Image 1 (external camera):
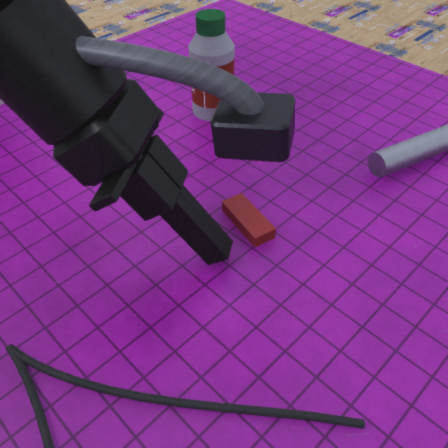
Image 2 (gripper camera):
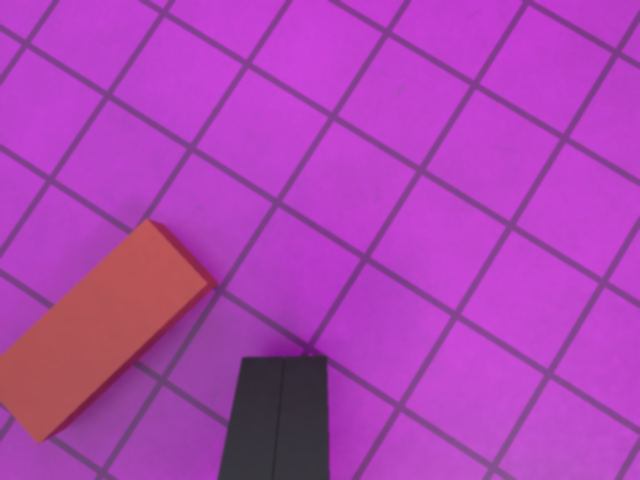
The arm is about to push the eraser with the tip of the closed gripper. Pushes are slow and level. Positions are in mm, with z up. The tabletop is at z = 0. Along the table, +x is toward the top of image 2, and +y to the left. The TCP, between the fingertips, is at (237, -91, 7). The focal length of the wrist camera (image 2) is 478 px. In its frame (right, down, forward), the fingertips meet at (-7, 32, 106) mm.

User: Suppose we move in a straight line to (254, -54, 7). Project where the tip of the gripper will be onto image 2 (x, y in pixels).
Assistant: (127, 306)

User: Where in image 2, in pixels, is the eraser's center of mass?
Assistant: (105, 327)

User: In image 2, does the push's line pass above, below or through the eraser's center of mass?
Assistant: Above it

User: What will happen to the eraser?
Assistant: It slides, and turns counterclockwise by about 35° (seen from above).
